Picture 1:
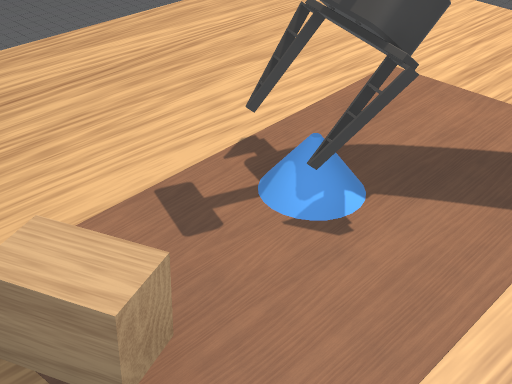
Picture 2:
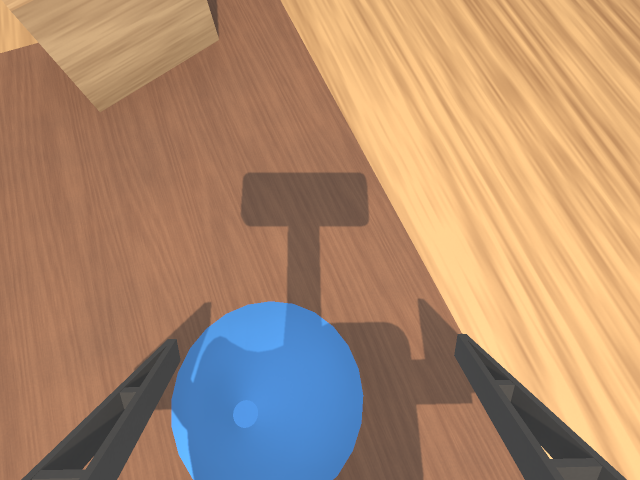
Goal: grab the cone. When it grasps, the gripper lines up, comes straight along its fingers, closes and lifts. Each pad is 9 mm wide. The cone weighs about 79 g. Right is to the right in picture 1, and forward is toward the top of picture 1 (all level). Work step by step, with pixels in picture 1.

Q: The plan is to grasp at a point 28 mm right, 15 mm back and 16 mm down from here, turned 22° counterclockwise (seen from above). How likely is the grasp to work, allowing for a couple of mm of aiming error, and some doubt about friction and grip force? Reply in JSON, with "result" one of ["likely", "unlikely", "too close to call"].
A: Open fingertips: [268, 144] and [369, 190]
Their height above the table: 23 mm
Way in: clear.
The fingers overlap it by 20 mm from their tips.
They meet a corner or a slope.
That's too steep for friction to hold.
Answer: {"result": "unlikely"}
